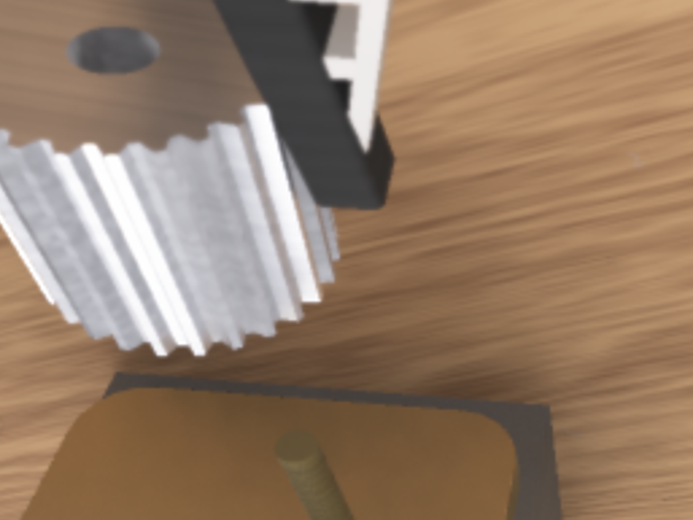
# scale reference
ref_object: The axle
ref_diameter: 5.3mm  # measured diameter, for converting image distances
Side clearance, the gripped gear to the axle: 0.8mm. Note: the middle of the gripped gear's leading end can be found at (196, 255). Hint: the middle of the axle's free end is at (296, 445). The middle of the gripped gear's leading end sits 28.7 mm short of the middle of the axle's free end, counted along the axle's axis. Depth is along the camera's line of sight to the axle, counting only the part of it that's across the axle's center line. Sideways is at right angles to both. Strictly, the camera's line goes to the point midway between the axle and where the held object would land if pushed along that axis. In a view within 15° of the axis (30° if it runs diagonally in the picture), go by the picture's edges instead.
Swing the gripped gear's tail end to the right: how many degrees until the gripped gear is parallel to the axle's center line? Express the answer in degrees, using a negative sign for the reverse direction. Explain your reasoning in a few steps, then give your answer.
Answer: Leading end at (196, 255)
20 mm back along its center line: (120, 66)
If it were straight, that would be at (99, 62)
The difference has a component of 17.5 px to the right
At about 13.12 px/mm, that's 17.5 / 13.12 = 1.3 mm
Its tail end leans asin(1.3 / 20) = 4° that way, so its leading end points to the left
Final answer: -4
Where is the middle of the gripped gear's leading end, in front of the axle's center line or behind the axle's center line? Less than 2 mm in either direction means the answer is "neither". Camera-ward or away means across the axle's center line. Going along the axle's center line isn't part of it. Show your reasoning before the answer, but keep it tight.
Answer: Leading end at (196, 255), axle at (296, 445)
Gap along the axis ≈ 28.7 mm
Pushed straight on, it lands at (287, 432)
Its miss has a component of 15.5 px away from the viewer
Scale that way ≈ 5.97 px/mm
Offset = 15.5 / 5.97 = 2.6 mm
Final answer: behind
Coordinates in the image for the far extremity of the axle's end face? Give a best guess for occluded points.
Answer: (289, 431)
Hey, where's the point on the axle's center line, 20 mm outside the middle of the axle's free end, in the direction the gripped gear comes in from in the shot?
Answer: (239, 332)
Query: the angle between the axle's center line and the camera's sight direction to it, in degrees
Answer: 42°
